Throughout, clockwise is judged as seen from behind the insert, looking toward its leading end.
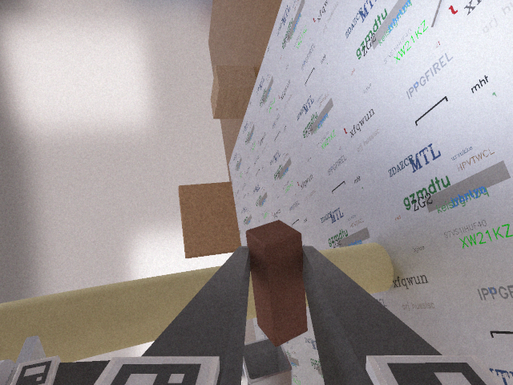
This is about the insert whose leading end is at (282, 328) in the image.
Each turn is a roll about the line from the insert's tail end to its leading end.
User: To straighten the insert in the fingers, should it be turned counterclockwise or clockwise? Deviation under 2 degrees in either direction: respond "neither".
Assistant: clockwise
